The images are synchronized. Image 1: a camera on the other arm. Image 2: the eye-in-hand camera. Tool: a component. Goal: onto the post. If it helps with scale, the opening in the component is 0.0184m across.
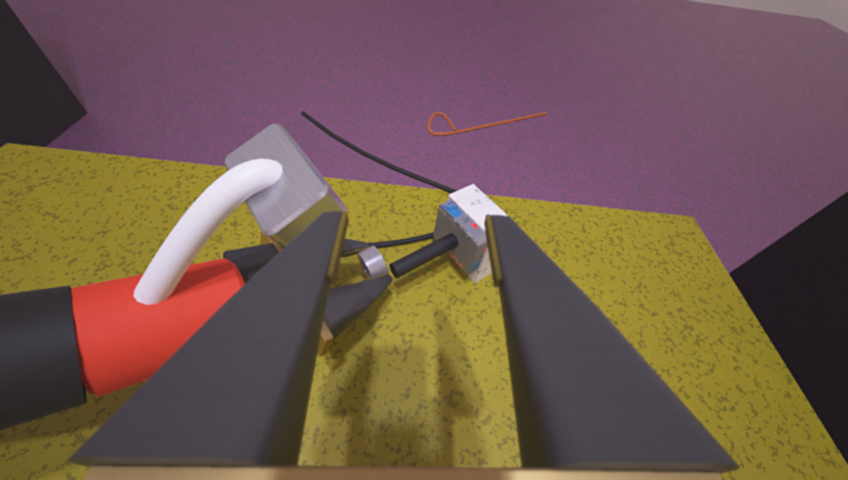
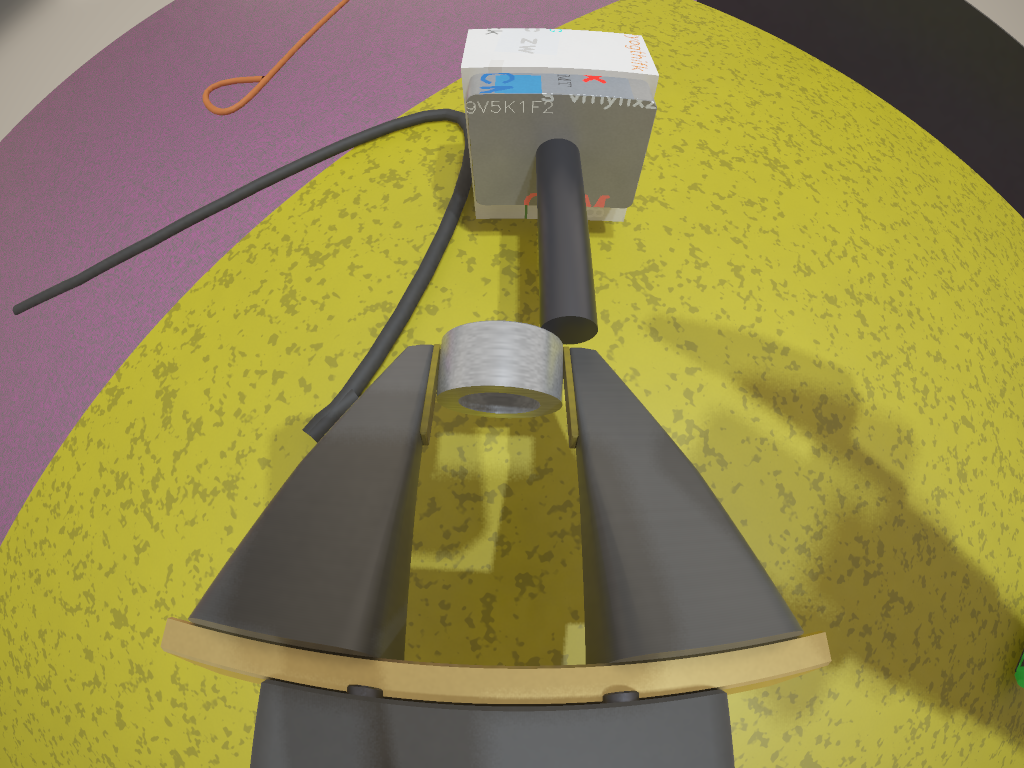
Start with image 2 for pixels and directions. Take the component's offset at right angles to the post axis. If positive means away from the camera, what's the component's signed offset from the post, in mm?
+1.3 mm

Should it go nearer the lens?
Yes

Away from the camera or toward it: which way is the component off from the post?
away

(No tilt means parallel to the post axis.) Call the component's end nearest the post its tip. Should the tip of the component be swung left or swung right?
It should be swung left.

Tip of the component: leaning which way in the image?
Right

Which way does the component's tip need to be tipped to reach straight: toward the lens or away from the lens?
Away from the lens, by 6°.

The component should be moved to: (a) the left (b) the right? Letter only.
b

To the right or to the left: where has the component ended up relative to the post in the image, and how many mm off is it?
To the left, 15.6 mm

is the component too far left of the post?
yes
